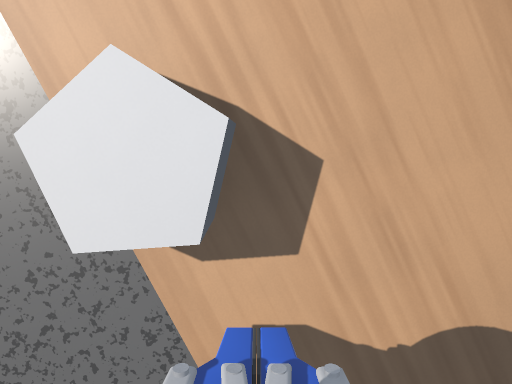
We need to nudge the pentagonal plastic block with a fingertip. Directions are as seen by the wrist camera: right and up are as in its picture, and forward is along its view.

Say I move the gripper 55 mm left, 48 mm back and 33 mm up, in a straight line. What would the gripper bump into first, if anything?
Nothing

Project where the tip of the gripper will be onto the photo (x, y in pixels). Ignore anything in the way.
(16, 284)

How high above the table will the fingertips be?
53 mm
